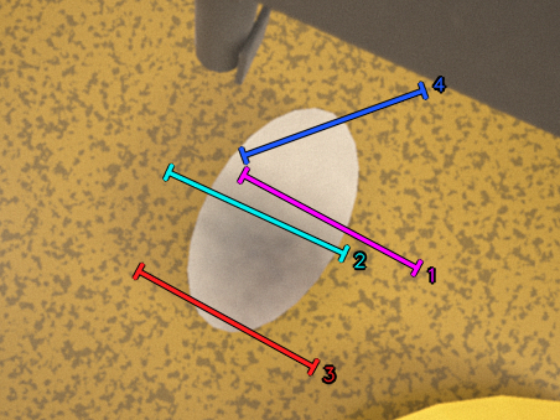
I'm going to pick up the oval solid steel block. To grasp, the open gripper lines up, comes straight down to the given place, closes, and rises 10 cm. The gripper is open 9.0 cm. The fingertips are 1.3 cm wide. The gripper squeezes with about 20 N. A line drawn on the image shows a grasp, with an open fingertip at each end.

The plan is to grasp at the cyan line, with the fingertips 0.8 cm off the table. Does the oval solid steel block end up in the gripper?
Yes.
